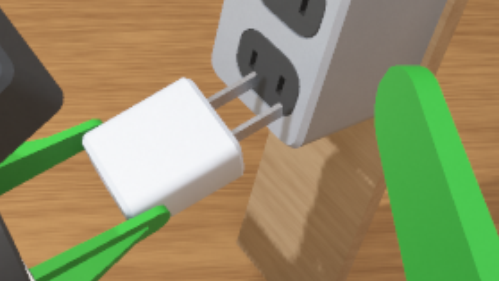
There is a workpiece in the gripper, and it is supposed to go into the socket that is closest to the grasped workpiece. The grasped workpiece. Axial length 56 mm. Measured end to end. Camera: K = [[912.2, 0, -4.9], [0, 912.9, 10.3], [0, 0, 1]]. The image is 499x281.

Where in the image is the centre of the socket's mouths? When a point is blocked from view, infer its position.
[266, 72]
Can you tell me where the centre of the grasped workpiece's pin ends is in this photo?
[269, 92]
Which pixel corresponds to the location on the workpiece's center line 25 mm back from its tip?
[197, 134]
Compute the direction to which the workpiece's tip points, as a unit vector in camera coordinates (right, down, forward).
[0.87, -0.50, 0.03]
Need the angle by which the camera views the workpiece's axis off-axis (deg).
76
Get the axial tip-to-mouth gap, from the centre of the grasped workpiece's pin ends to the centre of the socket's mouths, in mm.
2.4
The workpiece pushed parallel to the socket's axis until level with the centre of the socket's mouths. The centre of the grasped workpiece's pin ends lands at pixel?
[276, 90]
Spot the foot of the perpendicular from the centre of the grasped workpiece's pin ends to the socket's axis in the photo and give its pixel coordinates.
[260, 74]
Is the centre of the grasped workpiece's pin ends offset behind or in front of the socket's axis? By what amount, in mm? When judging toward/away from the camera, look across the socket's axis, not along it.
0.9 mm in front
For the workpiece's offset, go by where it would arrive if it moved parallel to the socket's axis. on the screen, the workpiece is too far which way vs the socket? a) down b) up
a
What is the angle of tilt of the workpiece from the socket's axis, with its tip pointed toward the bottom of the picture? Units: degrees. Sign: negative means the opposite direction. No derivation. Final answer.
-10
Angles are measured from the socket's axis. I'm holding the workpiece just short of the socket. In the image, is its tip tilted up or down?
Up
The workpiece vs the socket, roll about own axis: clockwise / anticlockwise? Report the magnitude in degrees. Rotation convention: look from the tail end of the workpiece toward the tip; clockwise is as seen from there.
7° clockwise
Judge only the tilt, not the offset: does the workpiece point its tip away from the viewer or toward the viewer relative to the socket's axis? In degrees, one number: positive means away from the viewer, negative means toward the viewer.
-21
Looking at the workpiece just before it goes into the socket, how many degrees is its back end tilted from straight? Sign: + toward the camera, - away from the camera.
-21°
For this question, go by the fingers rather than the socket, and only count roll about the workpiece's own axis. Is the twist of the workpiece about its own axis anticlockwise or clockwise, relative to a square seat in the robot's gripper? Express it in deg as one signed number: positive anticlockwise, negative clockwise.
3
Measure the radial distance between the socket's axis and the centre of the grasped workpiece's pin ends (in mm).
6.1
